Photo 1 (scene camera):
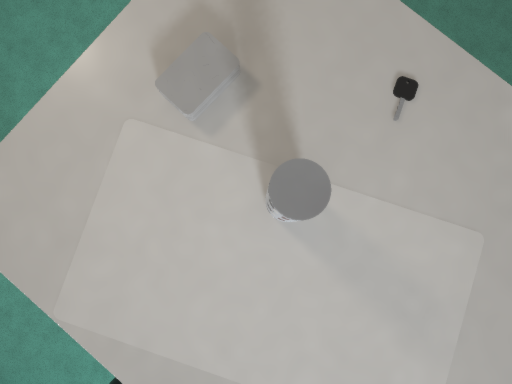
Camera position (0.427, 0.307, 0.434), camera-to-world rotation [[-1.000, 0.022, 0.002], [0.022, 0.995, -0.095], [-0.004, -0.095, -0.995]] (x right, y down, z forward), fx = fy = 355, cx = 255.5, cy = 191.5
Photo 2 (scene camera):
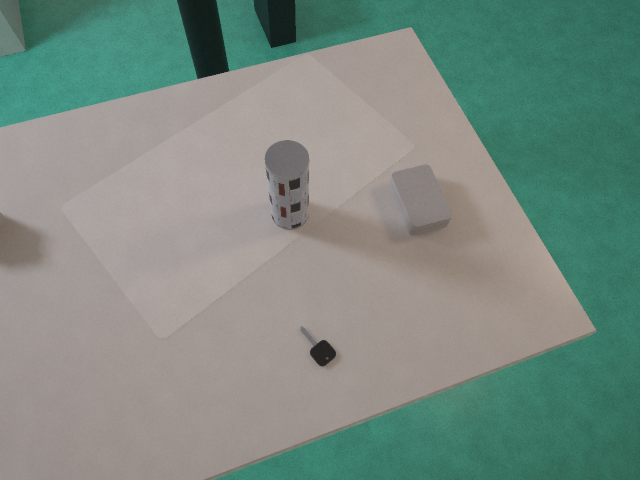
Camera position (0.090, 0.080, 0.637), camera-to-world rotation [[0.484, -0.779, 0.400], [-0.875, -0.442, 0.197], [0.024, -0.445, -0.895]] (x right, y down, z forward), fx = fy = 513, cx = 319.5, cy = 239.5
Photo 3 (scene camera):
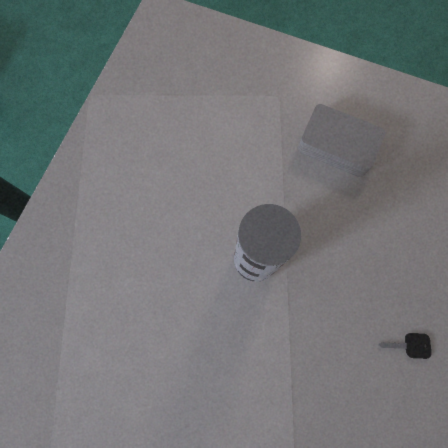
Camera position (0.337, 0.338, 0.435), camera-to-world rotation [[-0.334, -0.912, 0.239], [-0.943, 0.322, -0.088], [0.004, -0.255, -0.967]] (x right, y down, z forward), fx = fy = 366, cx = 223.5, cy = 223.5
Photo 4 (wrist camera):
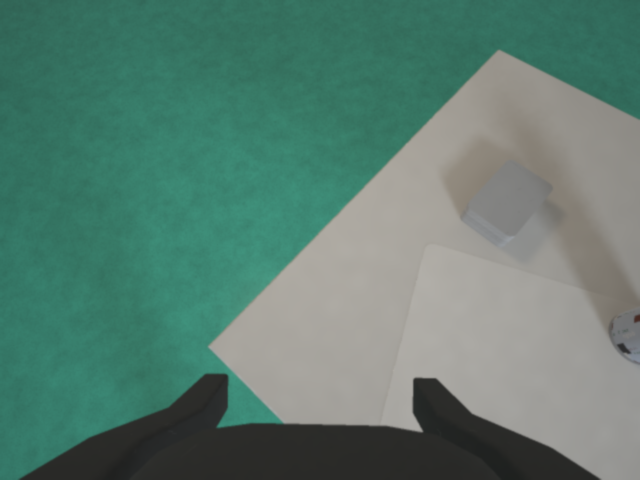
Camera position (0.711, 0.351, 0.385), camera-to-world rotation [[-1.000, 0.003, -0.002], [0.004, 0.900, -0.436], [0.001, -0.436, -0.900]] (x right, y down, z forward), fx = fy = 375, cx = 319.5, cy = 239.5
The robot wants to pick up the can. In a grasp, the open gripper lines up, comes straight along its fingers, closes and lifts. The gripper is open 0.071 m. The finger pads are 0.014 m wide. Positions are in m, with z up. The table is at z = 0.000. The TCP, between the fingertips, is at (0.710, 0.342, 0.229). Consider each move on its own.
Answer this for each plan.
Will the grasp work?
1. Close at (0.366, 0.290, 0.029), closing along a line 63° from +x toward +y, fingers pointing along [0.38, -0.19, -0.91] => No
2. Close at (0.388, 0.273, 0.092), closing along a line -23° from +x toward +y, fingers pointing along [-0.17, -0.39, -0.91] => Yes
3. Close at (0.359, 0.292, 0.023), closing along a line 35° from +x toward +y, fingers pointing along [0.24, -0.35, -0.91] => No
